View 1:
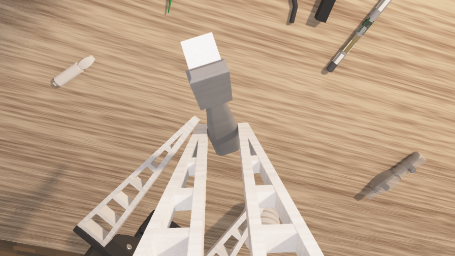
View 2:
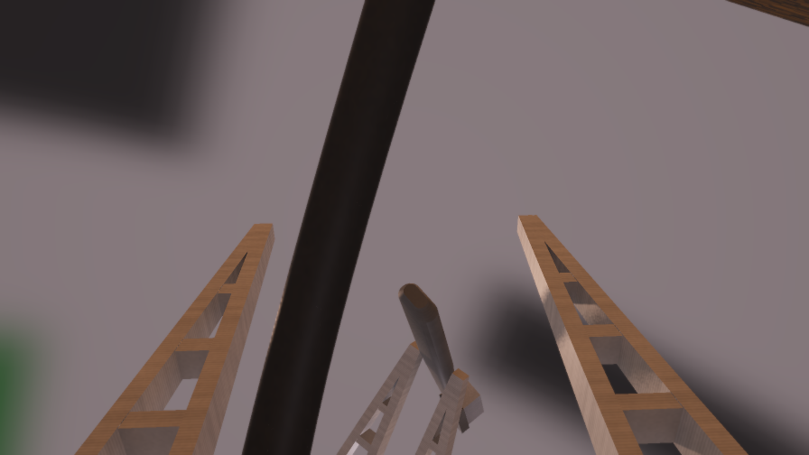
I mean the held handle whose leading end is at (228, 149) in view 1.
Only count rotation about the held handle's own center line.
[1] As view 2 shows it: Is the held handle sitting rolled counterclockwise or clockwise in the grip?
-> clockwise
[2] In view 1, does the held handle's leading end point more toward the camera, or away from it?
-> away
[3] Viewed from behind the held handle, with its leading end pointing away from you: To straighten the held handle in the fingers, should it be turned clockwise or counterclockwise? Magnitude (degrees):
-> clockwise, 16°
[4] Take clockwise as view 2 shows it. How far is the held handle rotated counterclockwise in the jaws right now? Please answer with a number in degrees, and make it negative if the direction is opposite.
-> -16
